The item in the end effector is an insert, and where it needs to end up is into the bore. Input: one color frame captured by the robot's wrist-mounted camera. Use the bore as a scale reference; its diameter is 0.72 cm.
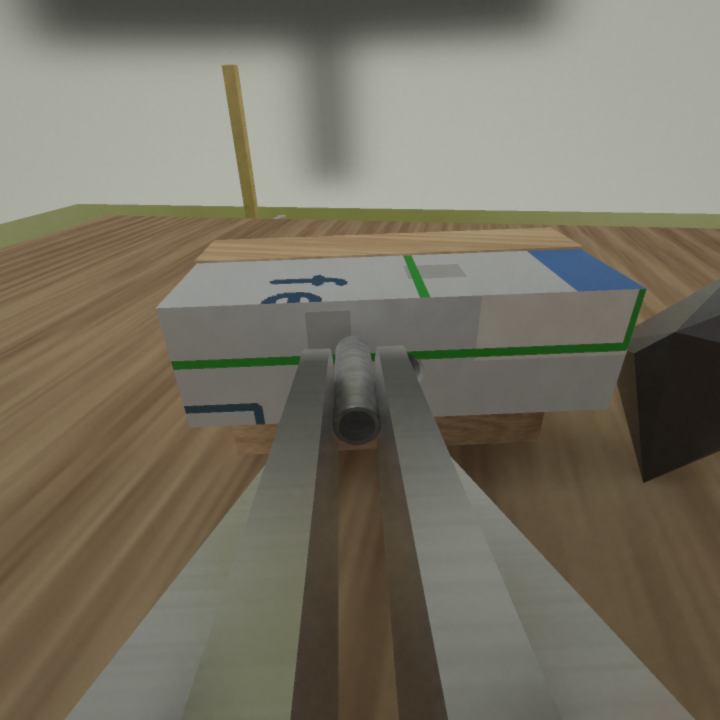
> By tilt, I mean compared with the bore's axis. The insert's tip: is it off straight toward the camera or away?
Away, by 6°.

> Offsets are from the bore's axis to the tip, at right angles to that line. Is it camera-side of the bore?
Yes.

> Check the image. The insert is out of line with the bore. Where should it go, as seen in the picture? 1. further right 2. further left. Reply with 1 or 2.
1
